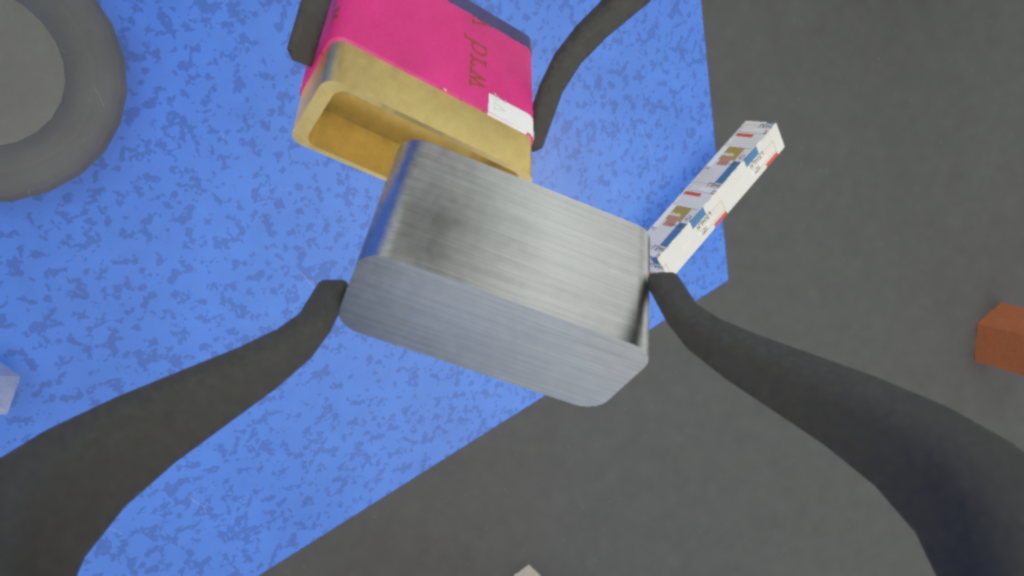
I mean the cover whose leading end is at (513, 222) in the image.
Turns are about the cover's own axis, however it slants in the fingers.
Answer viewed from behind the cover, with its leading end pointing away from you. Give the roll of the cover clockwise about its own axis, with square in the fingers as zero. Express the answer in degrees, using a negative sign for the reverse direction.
22
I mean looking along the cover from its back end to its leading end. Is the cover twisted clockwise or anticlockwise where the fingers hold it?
clockwise
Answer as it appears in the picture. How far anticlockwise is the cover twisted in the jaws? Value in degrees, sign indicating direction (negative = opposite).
-22
